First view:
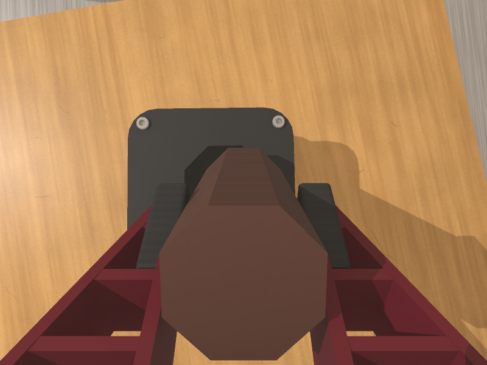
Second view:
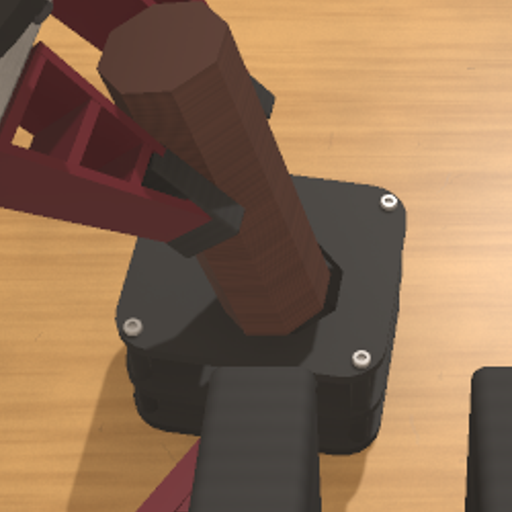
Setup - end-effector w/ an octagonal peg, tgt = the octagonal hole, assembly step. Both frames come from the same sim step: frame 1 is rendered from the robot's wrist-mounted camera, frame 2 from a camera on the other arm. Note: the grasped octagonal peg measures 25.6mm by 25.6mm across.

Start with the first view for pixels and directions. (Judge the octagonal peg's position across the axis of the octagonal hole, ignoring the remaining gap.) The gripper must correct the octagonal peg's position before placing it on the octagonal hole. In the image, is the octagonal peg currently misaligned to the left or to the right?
To the right
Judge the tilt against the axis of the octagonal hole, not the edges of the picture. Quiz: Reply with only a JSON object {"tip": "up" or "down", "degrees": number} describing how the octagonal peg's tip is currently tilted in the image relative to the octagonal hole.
{"tip": "up", "degrees": 15}
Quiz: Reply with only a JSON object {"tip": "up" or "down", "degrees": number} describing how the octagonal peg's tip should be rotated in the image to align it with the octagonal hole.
{"tip": "down", "degrees": 15}
